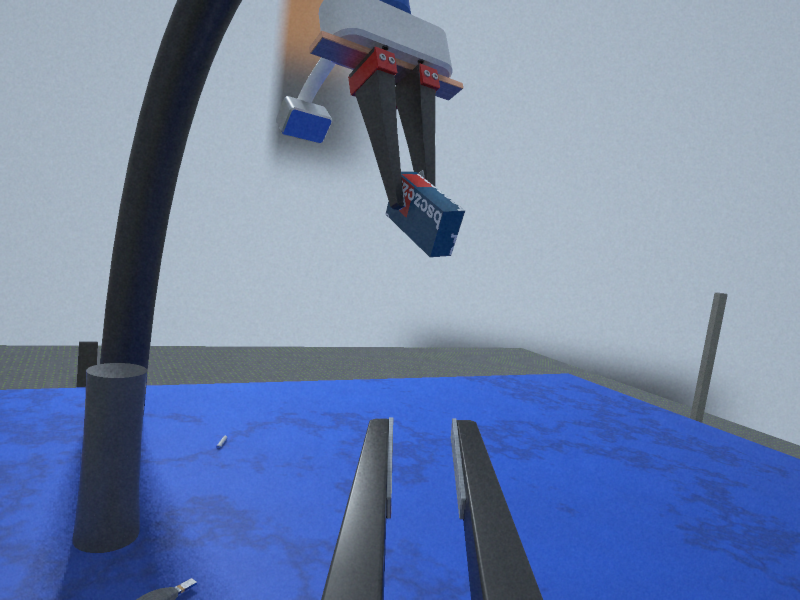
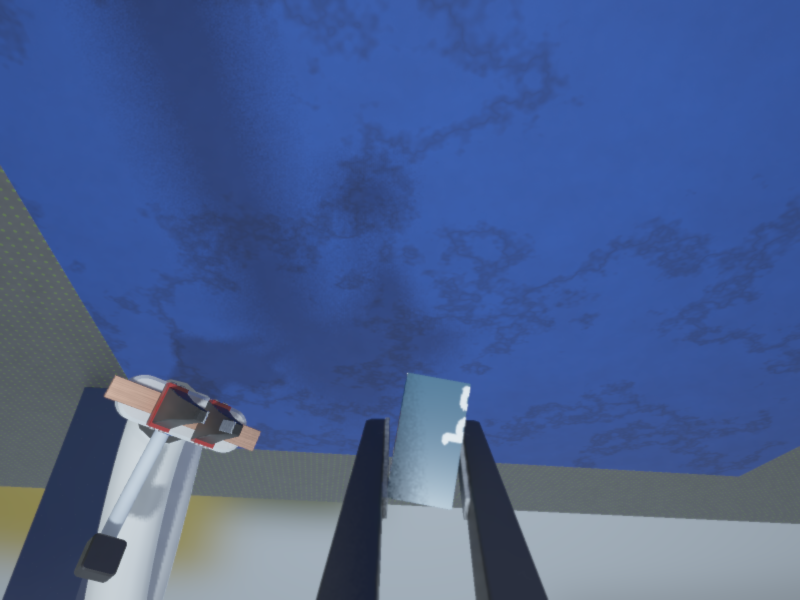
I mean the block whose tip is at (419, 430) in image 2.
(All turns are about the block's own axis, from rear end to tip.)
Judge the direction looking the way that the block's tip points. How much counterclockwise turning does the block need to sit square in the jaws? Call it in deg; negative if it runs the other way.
9
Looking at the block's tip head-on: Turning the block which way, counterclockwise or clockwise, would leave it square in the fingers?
clockwise
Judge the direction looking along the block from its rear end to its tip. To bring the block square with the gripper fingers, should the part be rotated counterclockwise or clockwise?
counterclockwise
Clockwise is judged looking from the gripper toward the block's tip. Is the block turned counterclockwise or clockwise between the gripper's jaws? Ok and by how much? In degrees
9° clockwise
